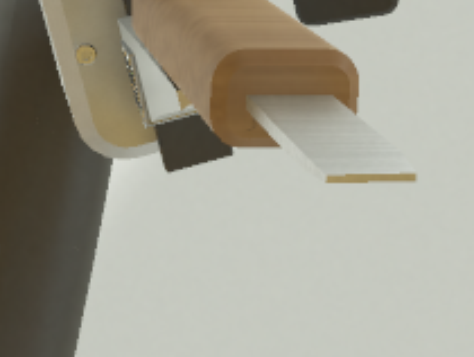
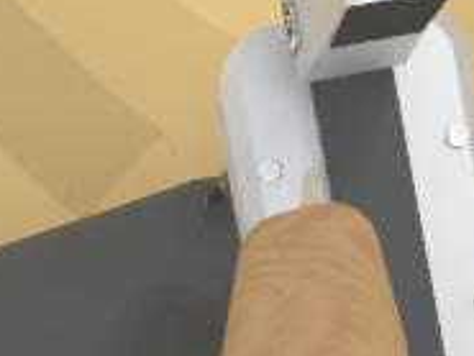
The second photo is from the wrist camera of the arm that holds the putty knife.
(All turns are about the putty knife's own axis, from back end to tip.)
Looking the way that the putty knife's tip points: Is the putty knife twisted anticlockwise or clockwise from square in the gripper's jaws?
anticlockwise
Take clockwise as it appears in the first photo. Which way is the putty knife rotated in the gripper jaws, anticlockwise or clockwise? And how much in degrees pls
15 deg clockwise
